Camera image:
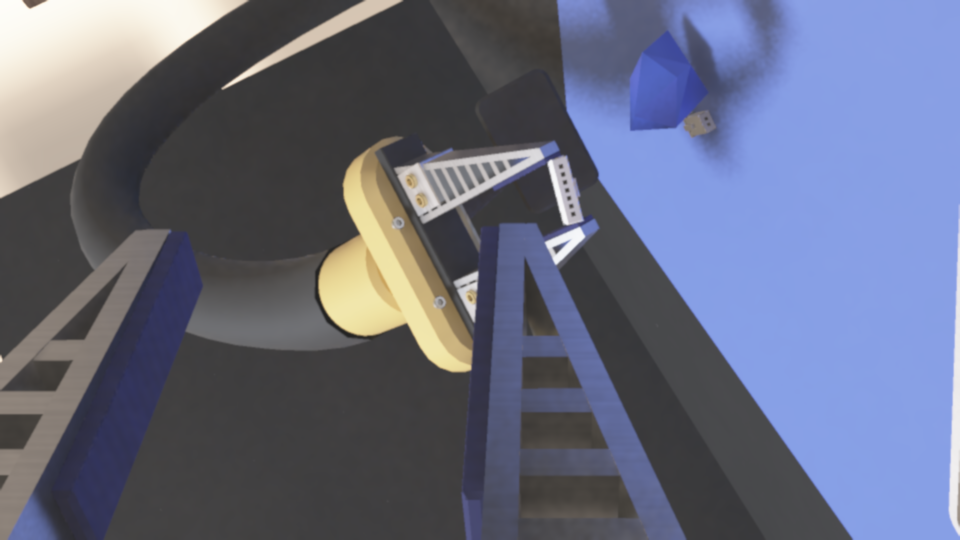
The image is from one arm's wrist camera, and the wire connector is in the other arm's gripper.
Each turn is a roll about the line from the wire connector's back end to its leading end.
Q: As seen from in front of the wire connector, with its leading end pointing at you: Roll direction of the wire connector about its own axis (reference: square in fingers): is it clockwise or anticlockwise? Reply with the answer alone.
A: Clockwise
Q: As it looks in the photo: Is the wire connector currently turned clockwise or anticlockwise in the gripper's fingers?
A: Clockwise
